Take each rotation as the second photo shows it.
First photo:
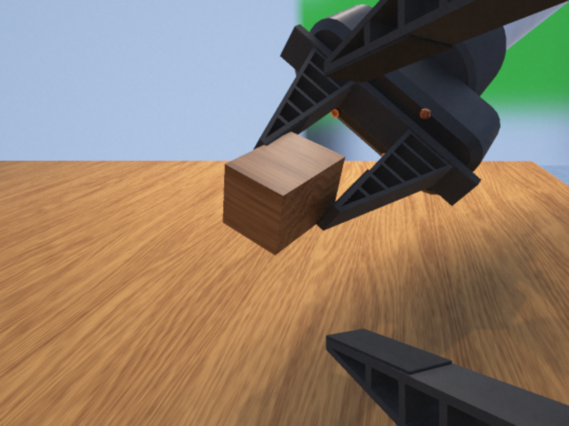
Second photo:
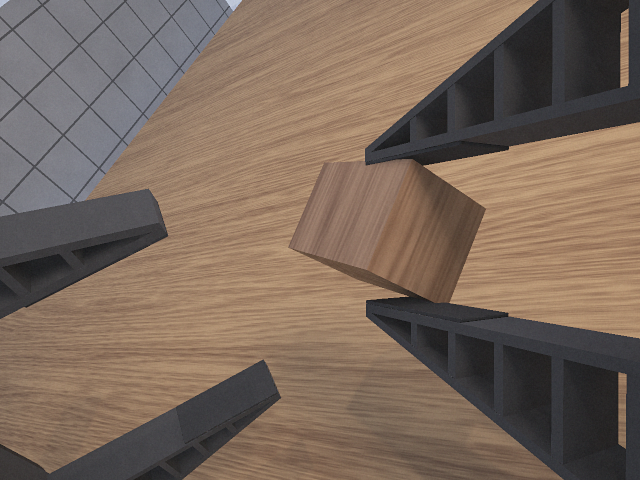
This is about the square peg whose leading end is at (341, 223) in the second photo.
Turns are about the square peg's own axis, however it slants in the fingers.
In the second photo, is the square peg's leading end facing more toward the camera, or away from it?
Away
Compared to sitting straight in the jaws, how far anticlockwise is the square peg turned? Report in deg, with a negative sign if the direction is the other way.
-23
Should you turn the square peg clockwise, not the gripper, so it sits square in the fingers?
No
